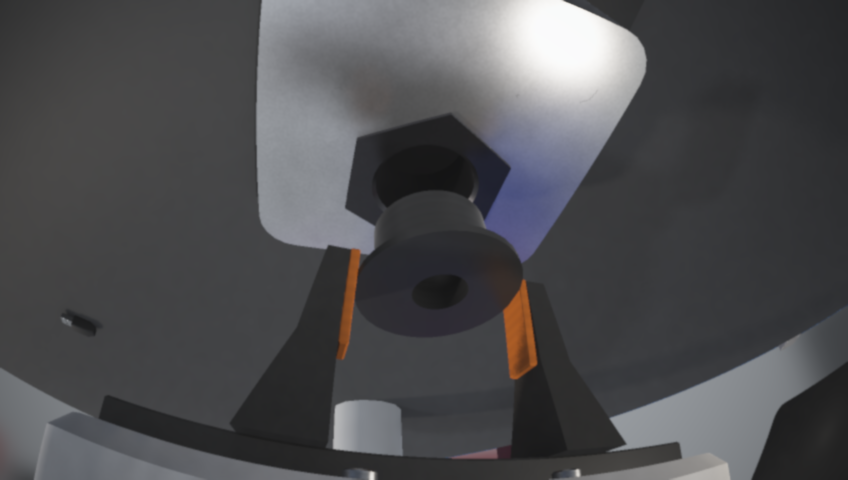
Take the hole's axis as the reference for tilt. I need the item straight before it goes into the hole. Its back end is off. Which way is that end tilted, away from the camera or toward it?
Toward the camera.
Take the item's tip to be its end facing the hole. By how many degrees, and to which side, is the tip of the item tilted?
4° to the left
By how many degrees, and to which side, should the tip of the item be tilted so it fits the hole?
4° to the right
